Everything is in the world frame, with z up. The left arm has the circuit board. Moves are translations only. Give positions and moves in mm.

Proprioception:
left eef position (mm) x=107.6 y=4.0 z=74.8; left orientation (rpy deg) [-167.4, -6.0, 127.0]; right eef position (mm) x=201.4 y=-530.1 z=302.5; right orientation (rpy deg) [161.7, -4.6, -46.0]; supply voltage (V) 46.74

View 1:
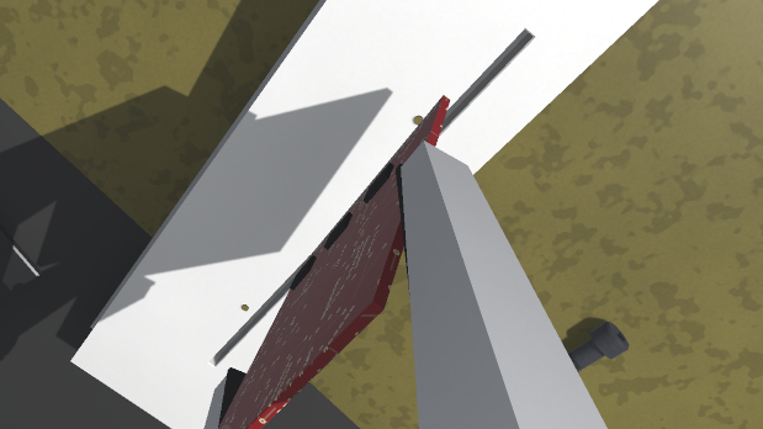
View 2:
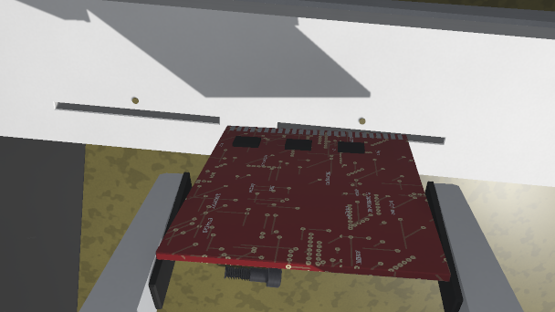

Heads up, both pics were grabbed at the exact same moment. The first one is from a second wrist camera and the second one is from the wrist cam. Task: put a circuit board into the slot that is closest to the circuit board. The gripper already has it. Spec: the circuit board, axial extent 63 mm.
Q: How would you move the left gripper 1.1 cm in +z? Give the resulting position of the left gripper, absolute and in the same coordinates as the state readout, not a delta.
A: x=107.6 y=4.0 z=85.8
